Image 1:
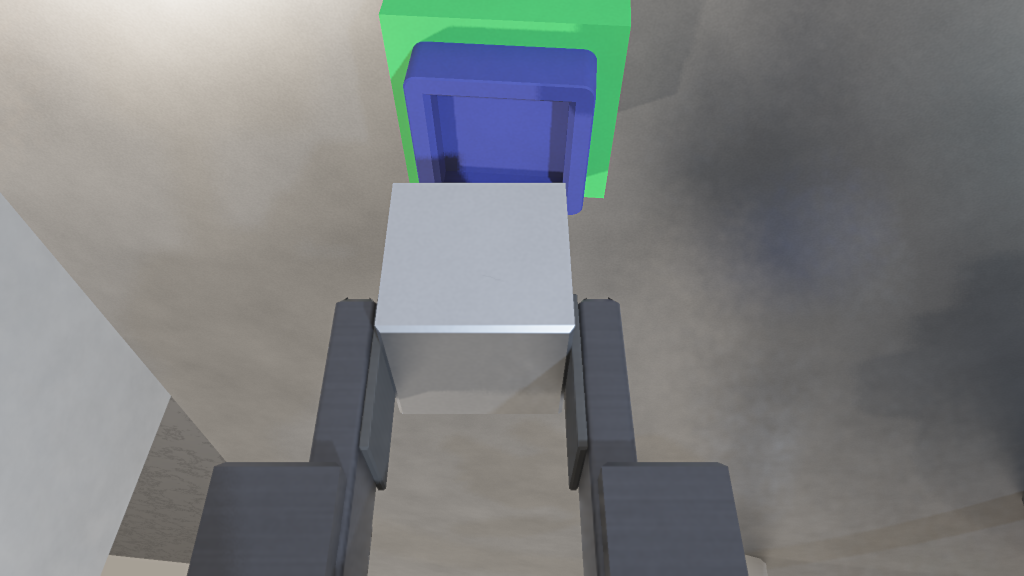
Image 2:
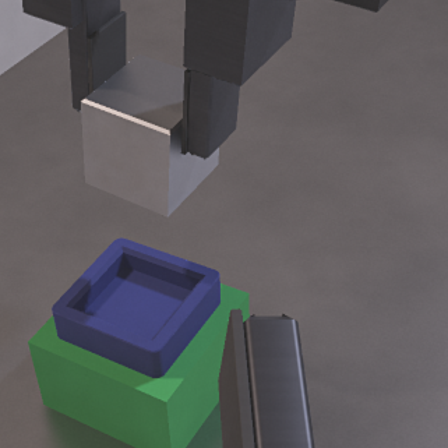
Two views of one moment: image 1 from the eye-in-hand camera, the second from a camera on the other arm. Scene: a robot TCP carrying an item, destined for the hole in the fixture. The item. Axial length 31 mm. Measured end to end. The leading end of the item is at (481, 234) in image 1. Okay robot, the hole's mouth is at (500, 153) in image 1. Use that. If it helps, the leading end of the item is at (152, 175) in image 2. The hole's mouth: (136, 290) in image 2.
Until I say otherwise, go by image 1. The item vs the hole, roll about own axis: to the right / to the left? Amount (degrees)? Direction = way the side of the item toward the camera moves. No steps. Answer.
right, 1 degree
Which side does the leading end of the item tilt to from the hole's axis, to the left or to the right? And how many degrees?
left, 5 degrees
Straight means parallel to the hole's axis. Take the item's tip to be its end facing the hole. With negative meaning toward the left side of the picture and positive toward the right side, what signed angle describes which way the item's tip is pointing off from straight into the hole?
-5°
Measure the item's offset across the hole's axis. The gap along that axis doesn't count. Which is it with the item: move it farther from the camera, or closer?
Move it farther from the camera, 15.2 mm.
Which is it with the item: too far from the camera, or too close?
Too close to the camera, 15.2 mm.
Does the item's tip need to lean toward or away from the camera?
It needs to lean toward the camera.
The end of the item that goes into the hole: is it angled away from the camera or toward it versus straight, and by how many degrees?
Away from the camera, 2°
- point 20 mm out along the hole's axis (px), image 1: (491, 217)
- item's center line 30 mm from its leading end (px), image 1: (478, 370)
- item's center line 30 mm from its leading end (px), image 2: (153, 94)
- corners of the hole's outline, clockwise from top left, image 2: (122, 249), (200, 276), (150, 336), (71, 304)
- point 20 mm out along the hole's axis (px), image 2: (130, 245)
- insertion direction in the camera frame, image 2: [0.10, 0.71, 0.70]
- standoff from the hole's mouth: 0.0374 m
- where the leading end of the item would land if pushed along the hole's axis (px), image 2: (160, 263)
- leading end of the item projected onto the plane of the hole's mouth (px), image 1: (500, 104)
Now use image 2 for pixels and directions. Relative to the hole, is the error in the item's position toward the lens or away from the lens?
Away from the lens
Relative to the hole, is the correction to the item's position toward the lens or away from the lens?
Toward the lens
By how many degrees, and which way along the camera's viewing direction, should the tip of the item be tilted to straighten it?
2° toward the camera
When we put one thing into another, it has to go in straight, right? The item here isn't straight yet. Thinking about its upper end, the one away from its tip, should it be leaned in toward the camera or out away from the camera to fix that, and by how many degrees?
Out away from the camera, 2 degrees.
